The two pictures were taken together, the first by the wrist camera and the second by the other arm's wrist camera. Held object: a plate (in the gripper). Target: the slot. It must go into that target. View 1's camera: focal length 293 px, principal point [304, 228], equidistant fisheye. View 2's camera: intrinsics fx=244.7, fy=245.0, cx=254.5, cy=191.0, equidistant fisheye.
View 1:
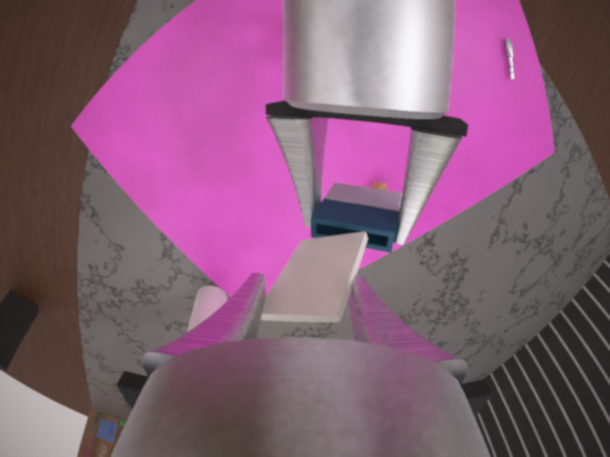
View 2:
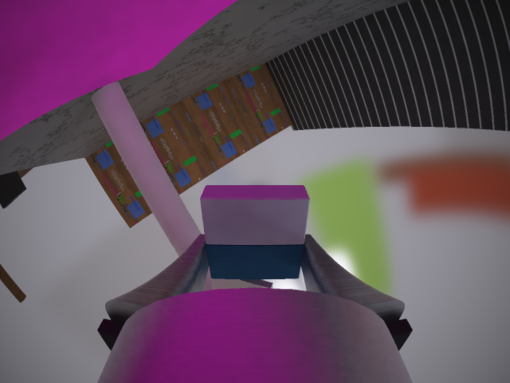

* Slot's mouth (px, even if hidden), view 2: [255, 271]
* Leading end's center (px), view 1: [333, 239]
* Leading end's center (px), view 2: [240, 276]
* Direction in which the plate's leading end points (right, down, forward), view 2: [0.00, -0.90, -0.45]
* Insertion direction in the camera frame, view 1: [0.35, -0.54, 0.77]
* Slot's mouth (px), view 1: [351, 235]
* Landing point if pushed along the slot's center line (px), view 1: [336, 233]

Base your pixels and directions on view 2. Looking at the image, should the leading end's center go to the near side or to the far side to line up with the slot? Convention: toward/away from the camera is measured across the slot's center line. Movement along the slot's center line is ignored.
Near side

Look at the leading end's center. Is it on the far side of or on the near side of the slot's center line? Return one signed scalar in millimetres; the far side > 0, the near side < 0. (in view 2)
1.0
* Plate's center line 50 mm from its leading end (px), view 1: [298, 310]
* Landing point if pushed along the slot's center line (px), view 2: [239, 270]
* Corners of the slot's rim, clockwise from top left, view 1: [316, 223], [388, 237], [386, 247], [316, 234]

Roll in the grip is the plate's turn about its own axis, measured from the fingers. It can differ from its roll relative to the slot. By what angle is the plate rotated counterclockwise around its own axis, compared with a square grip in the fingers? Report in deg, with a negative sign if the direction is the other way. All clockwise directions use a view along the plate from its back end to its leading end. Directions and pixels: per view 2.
23

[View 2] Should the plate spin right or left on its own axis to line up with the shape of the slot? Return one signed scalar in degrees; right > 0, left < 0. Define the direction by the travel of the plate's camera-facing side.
21
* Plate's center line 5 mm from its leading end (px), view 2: [240, 282]
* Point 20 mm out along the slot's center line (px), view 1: [341, 259]
